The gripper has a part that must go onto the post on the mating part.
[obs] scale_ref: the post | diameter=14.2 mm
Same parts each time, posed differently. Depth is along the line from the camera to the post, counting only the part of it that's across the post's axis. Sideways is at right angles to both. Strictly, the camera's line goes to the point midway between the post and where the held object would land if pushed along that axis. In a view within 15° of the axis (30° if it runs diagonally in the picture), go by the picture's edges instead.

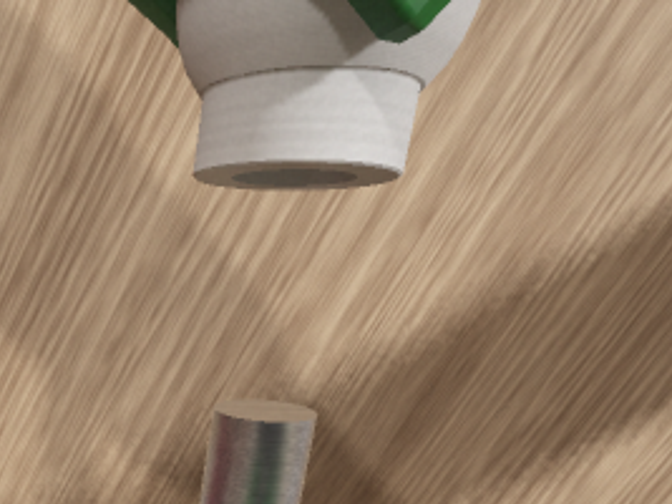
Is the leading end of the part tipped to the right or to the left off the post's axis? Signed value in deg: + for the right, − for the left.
0
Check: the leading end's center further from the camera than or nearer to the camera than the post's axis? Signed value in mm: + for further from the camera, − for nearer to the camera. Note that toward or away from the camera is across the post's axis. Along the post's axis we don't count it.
-0.9
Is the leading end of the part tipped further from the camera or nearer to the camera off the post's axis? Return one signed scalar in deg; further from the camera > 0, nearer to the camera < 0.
-7

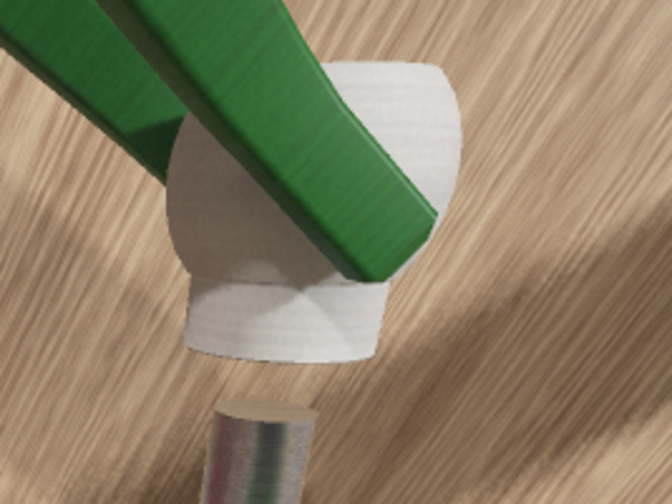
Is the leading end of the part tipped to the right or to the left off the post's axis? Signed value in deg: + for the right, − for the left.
0
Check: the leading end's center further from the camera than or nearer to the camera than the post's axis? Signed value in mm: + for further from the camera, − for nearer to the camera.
0.0
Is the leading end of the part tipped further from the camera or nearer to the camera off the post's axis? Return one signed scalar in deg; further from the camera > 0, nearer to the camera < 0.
0

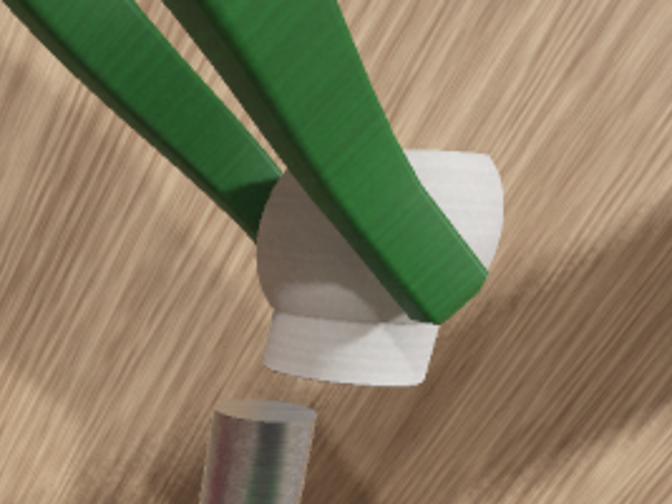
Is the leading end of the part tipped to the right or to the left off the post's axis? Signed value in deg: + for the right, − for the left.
-2
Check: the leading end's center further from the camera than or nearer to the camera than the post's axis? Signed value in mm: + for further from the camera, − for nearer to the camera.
31.0
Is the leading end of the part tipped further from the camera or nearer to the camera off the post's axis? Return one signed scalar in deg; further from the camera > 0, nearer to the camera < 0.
-2

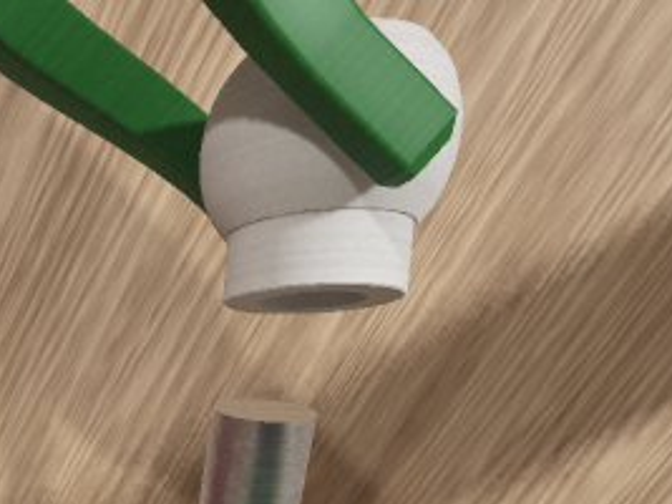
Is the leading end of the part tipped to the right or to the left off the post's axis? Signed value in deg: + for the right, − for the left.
6
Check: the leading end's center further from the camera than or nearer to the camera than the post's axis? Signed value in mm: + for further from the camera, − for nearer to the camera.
14.7
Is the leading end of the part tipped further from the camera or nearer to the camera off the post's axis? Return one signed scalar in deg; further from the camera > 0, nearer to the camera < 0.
-15

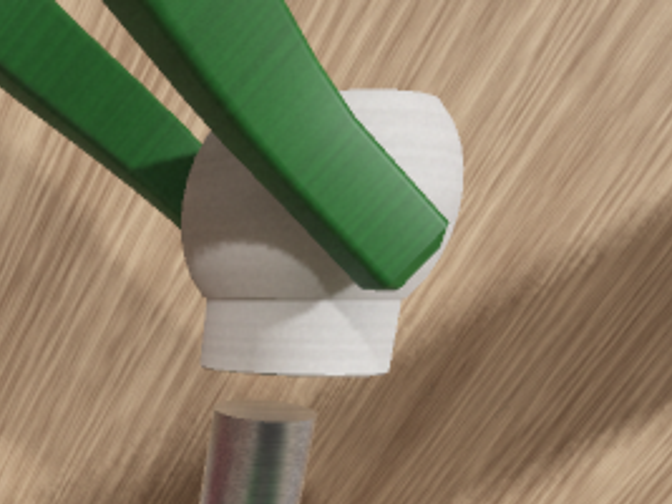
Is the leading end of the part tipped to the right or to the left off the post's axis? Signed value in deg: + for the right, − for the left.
2
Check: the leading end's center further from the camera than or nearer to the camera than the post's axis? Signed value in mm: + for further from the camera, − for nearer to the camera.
3.5
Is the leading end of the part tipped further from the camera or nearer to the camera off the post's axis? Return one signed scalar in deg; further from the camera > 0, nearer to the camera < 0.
-6

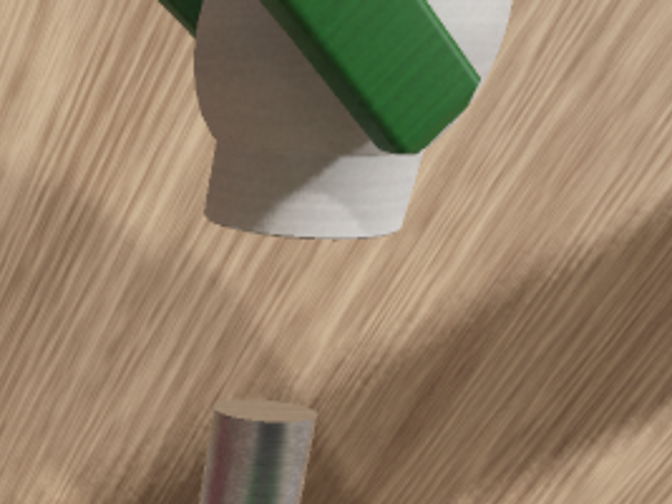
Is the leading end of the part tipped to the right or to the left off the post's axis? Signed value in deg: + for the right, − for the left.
-3
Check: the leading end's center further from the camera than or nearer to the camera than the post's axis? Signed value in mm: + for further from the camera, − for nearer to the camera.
4.0
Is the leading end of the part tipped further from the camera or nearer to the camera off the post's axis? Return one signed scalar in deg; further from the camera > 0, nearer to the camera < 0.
8

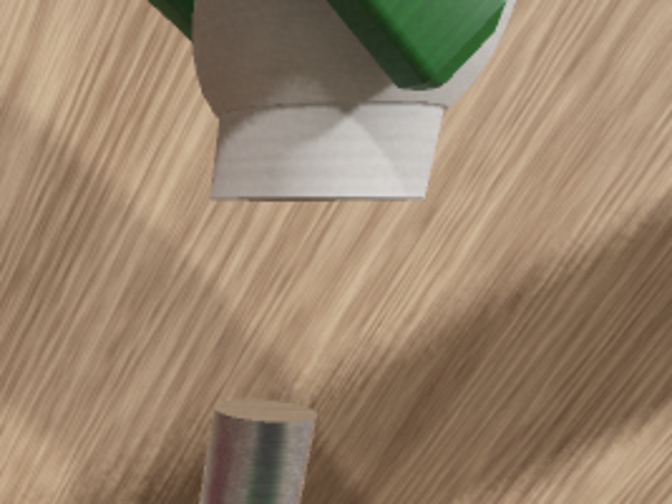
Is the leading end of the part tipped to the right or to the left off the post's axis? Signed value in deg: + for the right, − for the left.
0
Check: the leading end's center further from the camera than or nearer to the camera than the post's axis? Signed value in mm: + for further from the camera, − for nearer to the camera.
-3.1
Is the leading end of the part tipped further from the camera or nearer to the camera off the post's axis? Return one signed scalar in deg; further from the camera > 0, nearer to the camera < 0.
-1

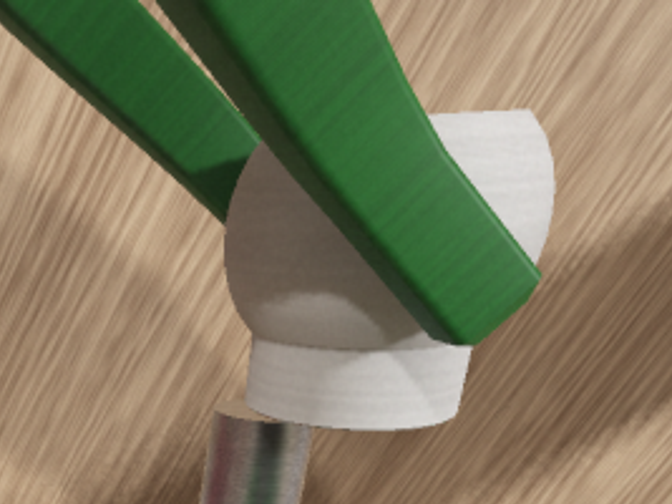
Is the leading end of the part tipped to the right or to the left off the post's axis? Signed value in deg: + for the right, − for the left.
2
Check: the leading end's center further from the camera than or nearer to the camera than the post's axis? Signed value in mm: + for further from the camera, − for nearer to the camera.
-7.7
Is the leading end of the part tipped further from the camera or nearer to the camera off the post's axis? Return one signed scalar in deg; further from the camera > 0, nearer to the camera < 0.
2
